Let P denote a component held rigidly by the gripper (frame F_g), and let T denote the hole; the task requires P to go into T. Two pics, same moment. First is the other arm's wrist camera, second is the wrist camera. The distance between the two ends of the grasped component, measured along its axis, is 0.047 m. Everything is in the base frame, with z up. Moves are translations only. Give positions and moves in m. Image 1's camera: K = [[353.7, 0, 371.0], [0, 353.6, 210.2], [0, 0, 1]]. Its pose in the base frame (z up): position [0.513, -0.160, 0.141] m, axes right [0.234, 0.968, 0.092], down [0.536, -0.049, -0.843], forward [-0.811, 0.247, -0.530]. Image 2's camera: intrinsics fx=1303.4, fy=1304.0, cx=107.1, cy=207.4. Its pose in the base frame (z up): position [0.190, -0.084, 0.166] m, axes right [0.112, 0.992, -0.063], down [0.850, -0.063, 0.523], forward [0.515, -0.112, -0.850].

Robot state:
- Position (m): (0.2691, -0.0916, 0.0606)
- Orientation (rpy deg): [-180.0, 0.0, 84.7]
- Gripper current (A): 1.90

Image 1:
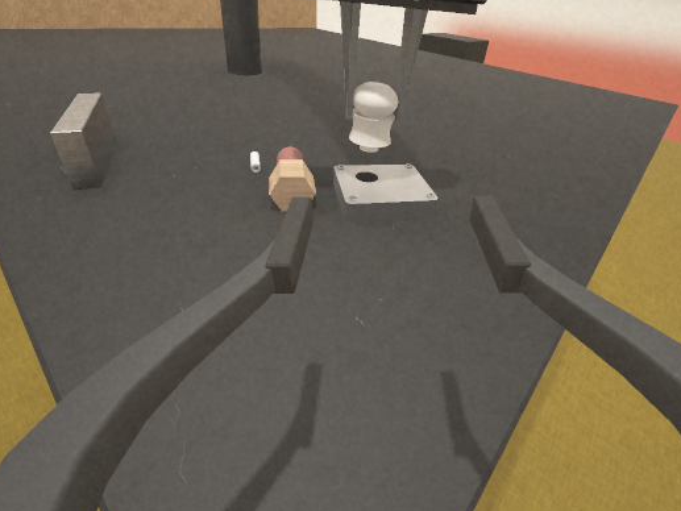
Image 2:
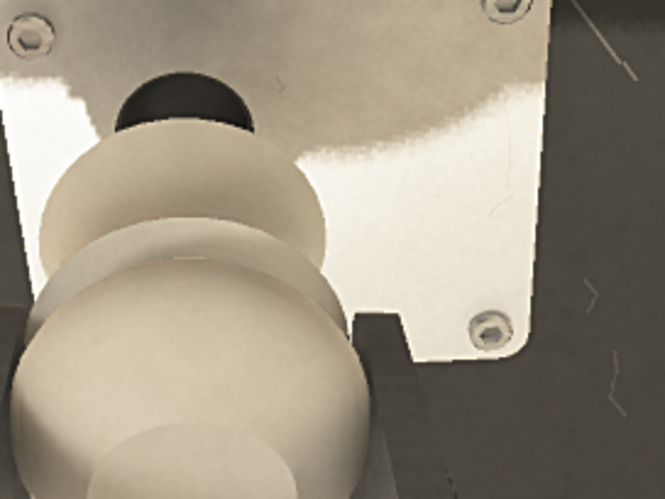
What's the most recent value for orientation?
[-180.0, 0.0, 84.7]

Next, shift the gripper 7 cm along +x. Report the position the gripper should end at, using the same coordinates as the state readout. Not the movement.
(0.3391, -0.0916, 0.0606)
